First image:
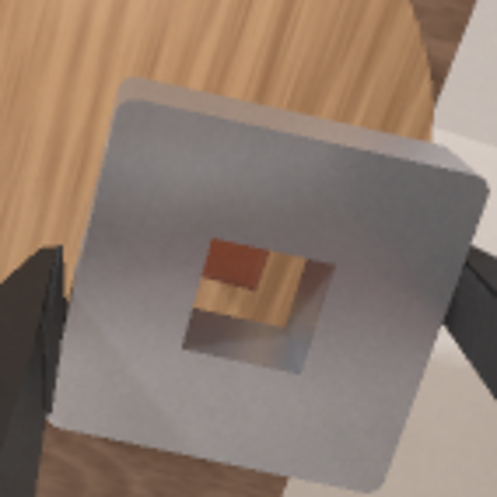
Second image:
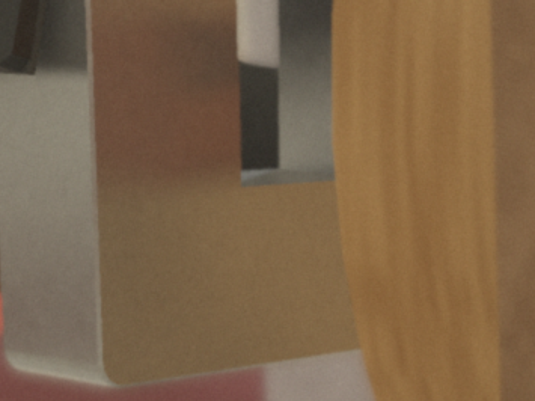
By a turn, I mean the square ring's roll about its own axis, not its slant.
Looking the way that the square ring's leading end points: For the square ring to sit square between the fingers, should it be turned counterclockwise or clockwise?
Counterclockwise
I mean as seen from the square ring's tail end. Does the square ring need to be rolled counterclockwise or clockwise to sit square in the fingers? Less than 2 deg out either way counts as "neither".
Counterclockwise
